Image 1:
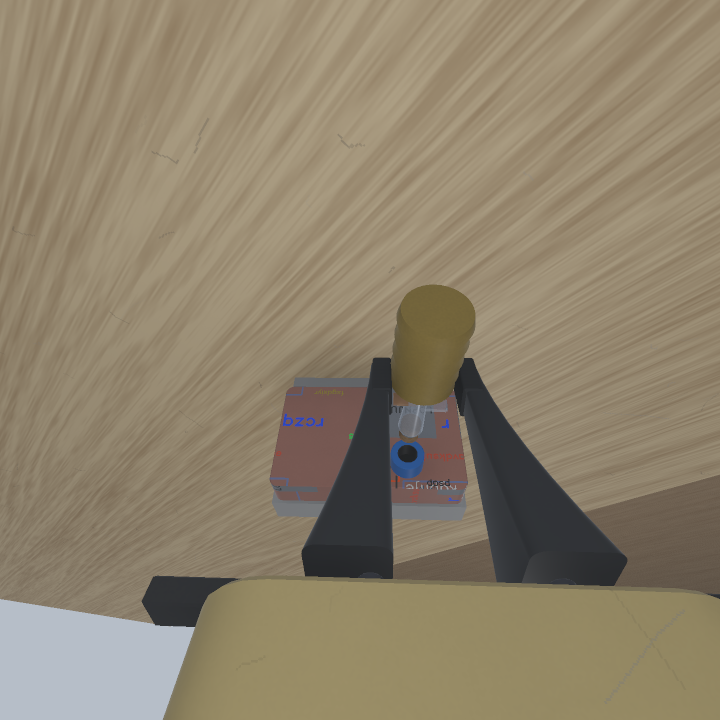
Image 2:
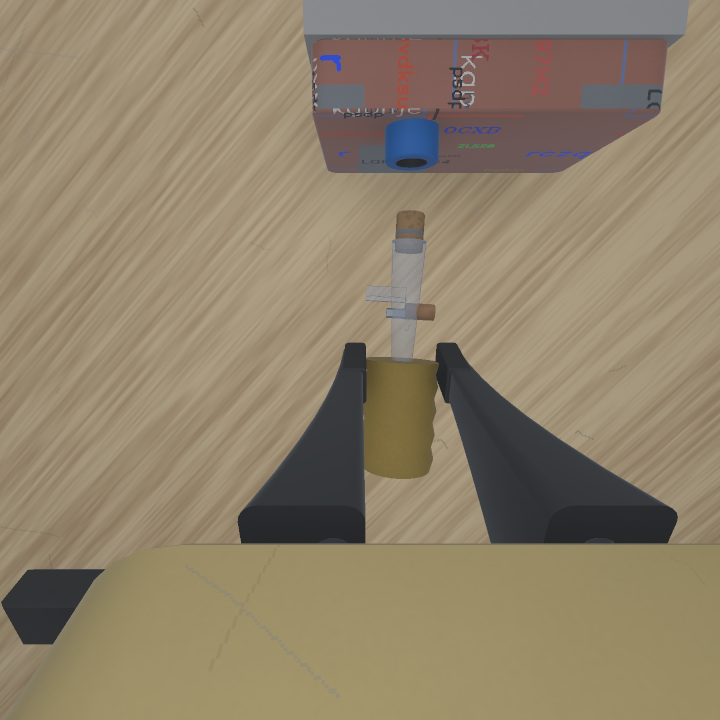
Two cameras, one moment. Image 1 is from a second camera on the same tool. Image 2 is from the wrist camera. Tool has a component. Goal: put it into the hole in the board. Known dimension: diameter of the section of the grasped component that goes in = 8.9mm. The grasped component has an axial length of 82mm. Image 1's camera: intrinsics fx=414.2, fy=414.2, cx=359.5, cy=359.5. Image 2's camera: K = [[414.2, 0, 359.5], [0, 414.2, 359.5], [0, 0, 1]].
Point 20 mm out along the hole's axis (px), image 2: (410, 230)
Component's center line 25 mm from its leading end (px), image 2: (406, 293)
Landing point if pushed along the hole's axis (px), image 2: (411, 164)
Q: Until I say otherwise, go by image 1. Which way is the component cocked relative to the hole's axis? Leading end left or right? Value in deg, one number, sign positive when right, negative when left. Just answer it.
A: -3.6
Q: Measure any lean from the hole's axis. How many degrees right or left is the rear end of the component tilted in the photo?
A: 3.6° right.
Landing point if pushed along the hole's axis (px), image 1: (406, 450)
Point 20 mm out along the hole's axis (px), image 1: (409, 431)
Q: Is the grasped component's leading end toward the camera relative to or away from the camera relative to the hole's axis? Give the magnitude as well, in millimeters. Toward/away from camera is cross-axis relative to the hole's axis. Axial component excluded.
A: 1.5 mm away
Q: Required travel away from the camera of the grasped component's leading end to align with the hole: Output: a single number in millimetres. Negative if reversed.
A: -1.5
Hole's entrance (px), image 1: (407, 453)
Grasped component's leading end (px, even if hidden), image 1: (408, 434)
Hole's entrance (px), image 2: (411, 163)
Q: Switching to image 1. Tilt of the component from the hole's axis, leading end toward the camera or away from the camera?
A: Away
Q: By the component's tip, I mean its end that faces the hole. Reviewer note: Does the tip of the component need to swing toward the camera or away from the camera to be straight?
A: The tip needs to swing 4.4° toward the camera.
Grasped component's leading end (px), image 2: (410, 213)
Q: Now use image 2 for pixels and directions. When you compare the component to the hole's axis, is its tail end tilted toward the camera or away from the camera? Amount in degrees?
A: 5.1 degrees toward
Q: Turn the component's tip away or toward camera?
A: toward
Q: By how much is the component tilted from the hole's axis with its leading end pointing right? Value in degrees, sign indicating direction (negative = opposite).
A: 2.4
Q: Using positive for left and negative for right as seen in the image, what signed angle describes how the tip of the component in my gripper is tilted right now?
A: -2.4°
